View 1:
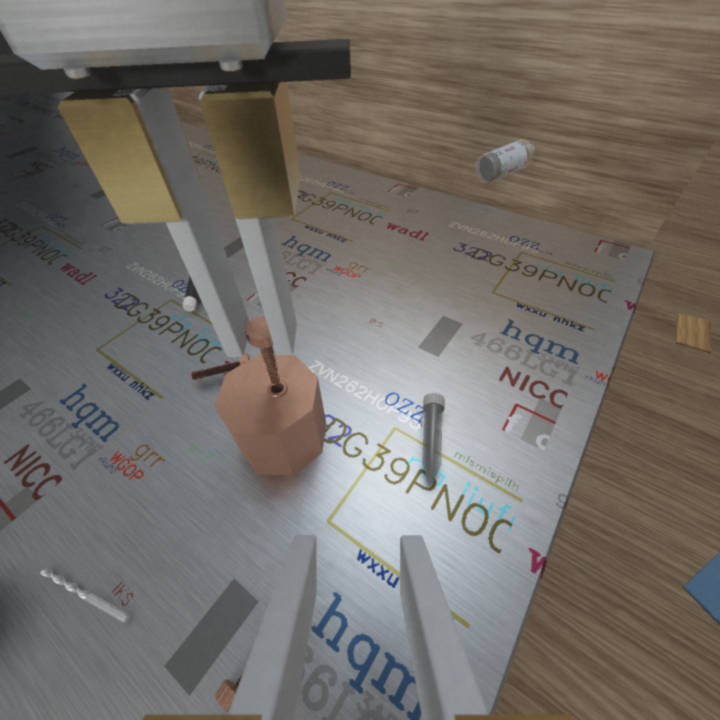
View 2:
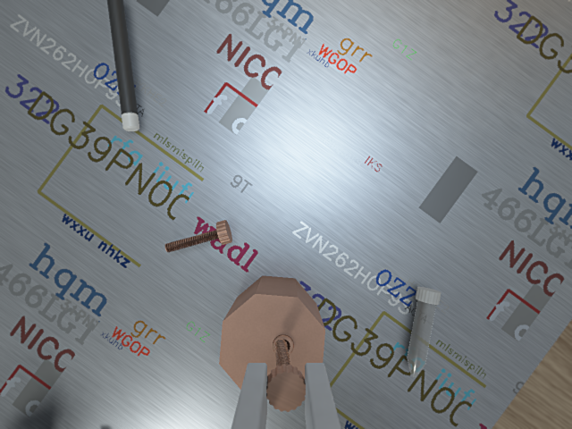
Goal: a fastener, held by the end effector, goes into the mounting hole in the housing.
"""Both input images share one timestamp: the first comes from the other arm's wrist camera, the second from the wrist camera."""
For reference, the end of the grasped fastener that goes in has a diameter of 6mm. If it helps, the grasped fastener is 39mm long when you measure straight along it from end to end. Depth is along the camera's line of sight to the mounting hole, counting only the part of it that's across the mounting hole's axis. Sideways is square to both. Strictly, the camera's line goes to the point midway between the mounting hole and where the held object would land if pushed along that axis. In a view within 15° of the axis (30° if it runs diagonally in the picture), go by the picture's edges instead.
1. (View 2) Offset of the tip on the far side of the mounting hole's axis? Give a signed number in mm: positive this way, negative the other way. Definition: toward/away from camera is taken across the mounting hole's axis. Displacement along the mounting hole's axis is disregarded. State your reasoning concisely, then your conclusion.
View 2: tip at (280, 344), mounting hole at (283, 346)
View 1: tip at (274, 380), mounting hole at (277, 388)
Let g be the gap along the axis, d the offset away from view 2's camera, and s the offset to the right in view 2
s ≈ -1.1 mm
In view 2 it looks -0.6 mm out along the axis: 0.38 g + 0.93 d + 0.01 s = -0.6
In view 1 it looks 4.1 mm out along the axis: 0.62 g - 0.72 d - 0.3 s = 4.1
Solving: g = 3.6 mm, d = -2.1 mm
Final answer: -2.1
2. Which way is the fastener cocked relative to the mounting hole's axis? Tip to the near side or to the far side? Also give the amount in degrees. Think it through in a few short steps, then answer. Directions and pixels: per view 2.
If it were straight, the fastener would be seen about 22° from end-on
It's seen about 23° from end-on
Its back end leans 23 - 22 = 1° to the far side, so its tip points to the near side
Final answer: near side, 1°
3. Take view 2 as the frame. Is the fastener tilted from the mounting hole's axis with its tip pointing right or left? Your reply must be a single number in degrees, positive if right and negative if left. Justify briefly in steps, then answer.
Tip at (280, 344)
30 mm back along its center line: (284, 378)
If it were straight, that would be at (279, 376)
The difference has a component of 5.2 px right
At about 2.64 px/mm, that's 5.2 / 2.64 = 2.0 mm
Its back end leans asin(2.0 / 30) = 4° that way, so its tip points left
Final answer: -4
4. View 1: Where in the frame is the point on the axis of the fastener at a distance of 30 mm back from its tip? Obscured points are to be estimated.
(264, 341)
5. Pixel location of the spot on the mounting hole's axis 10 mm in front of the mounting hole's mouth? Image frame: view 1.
(273, 376)
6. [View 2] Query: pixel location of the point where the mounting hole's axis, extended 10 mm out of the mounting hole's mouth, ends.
(282, 355)
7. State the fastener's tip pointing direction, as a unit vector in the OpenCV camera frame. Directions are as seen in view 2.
[-0.06, -0.02, 1.00]
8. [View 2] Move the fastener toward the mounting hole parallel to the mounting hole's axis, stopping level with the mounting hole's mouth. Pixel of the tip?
(281, 341)
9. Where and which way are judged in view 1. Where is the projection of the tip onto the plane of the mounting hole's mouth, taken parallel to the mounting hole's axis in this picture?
(275, 384)
